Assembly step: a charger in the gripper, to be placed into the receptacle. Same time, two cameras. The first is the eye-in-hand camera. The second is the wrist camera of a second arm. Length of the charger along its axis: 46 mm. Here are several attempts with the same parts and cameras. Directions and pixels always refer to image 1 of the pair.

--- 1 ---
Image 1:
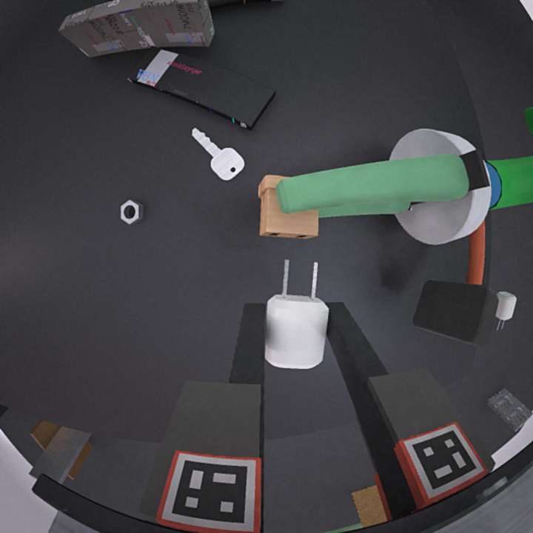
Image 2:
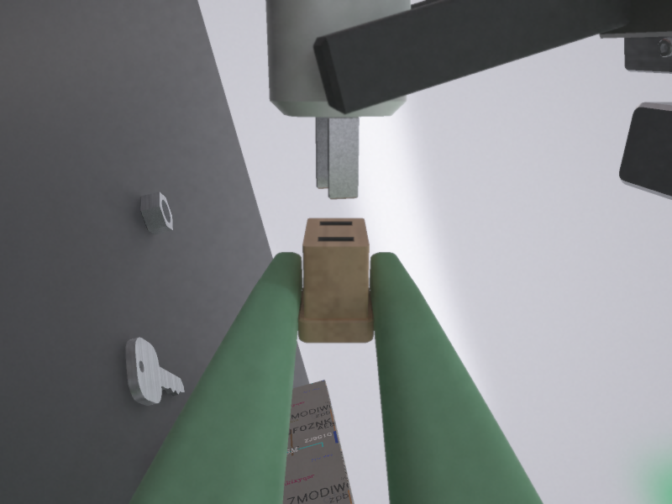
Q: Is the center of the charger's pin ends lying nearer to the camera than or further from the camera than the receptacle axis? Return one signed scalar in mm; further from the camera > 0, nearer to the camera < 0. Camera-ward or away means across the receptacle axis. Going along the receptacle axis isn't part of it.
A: 2.0

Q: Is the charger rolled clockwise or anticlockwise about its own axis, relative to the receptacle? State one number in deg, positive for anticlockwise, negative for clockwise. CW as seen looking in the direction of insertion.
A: 14

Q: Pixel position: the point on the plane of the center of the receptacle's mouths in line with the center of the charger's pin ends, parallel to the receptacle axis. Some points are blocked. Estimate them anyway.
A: (301, 236)

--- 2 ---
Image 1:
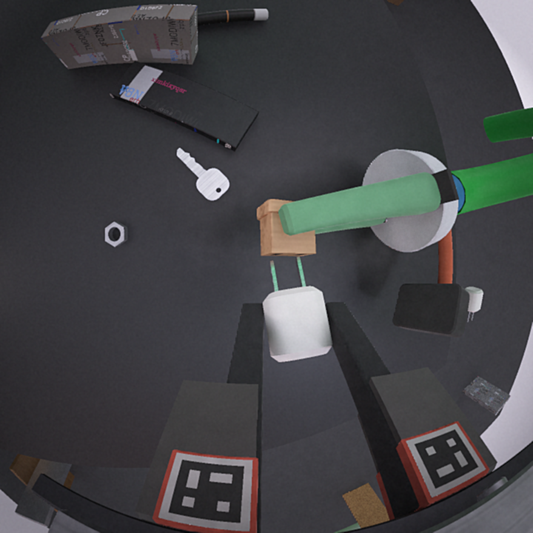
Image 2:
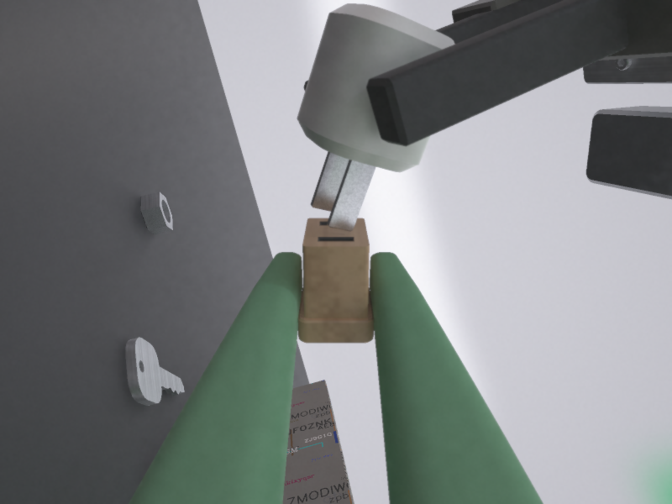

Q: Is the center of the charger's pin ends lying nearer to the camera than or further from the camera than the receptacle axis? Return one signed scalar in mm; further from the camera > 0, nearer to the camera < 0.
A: 0.7

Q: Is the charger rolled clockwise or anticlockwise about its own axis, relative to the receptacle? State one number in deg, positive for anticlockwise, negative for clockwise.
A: 21

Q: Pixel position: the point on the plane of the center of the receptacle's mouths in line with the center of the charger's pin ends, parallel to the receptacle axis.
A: (284, 254)

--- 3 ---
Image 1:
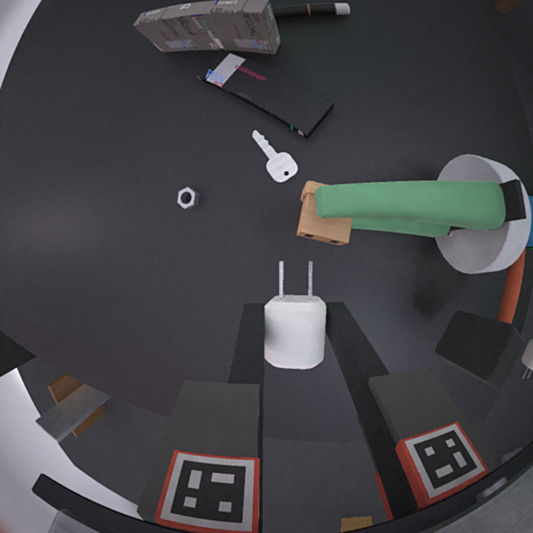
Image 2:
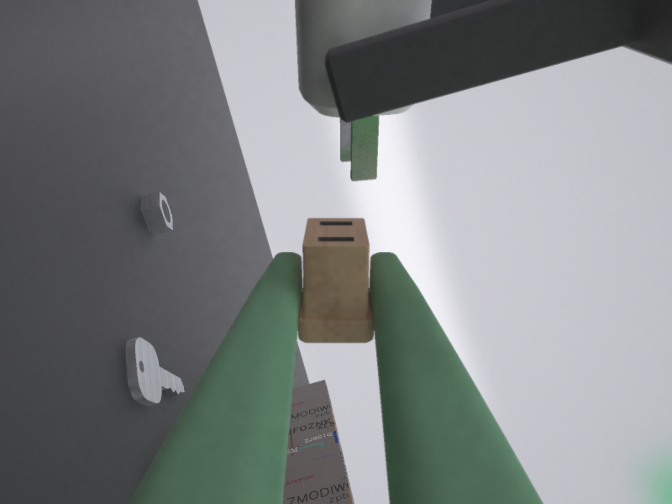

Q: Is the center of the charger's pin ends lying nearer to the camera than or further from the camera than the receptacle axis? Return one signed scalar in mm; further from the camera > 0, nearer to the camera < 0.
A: -7.2

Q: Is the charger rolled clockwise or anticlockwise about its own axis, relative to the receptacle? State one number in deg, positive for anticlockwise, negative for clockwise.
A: 11

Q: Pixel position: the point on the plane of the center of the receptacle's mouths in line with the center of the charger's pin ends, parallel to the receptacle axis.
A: (302, 232)
